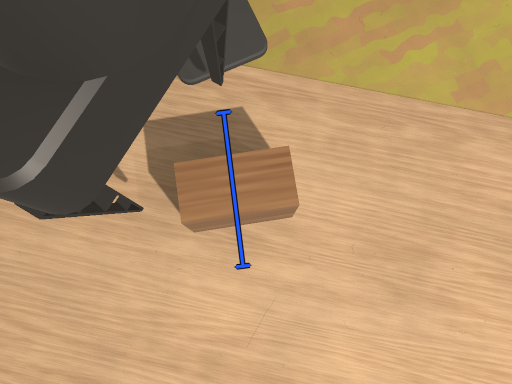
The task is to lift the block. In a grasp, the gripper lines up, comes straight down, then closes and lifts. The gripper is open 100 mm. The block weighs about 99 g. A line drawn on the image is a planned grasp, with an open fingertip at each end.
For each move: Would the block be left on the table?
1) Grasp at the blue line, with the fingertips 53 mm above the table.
No
